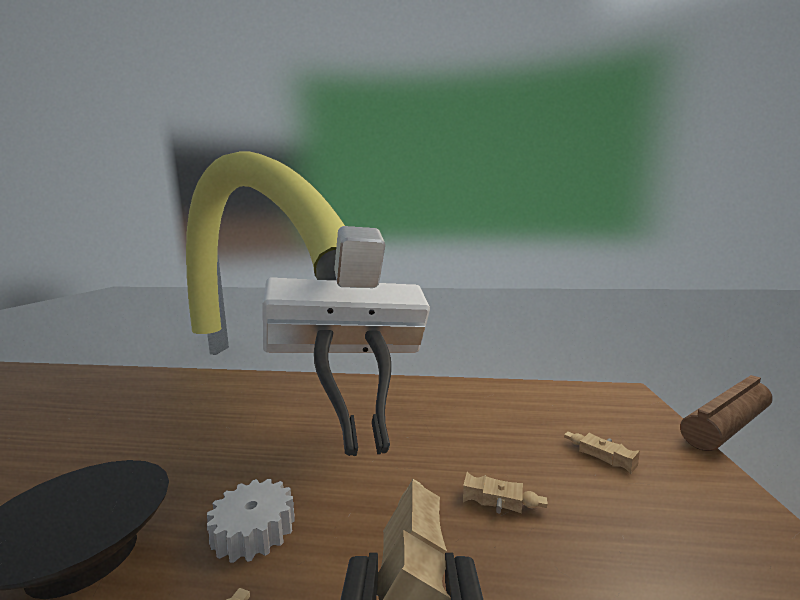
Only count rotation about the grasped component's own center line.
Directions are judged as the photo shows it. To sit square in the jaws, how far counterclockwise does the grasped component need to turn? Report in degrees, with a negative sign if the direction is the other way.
31
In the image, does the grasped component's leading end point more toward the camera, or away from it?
away
